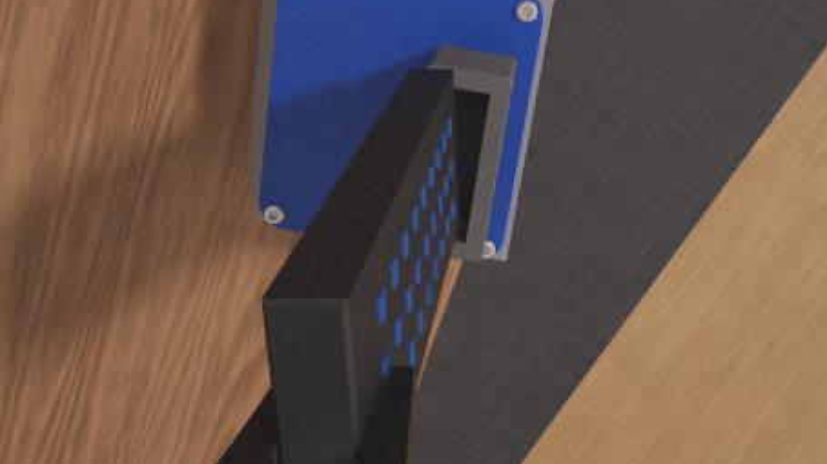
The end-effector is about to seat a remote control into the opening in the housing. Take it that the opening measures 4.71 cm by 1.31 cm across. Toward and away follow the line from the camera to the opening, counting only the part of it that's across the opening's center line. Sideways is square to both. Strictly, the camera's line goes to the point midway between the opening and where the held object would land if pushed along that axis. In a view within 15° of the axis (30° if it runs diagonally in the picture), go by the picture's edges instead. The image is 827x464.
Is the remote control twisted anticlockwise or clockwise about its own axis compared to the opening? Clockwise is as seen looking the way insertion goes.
Anticlockwise
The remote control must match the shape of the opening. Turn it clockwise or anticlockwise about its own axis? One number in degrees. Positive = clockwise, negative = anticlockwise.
+10
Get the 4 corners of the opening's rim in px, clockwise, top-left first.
(444,86), (490,94), (465,243), (421,236)
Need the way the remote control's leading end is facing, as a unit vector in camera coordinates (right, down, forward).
[-0.01, -0.29, 0.96]
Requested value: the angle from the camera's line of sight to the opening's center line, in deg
21°
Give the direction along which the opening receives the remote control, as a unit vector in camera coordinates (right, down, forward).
[-0.01, -0.29, 0.96]
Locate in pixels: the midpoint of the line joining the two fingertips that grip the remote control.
(352,375)
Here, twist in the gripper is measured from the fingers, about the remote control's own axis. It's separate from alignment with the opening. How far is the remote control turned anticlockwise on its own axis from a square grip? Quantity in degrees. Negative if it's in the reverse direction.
0
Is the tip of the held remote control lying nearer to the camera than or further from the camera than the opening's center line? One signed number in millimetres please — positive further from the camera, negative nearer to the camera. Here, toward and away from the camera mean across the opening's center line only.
-4.6
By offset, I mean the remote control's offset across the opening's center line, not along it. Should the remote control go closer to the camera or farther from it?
Farther
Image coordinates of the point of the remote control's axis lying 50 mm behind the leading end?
(407,217)
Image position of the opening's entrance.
(455,167)
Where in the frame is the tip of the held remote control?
(435,147)
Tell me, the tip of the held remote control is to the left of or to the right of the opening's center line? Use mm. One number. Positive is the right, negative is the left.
-7.3
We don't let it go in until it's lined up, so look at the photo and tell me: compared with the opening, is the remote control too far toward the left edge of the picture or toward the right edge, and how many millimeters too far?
Toward the left edge, 7.3 mm
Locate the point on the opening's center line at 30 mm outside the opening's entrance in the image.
(442,207)
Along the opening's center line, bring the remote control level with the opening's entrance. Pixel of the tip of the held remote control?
(436,144)
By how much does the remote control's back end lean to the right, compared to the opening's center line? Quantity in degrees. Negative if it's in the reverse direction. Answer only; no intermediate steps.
0
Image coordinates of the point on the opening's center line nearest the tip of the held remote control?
(454,170)
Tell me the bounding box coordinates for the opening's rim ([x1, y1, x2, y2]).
[421, 86, 490, 243]
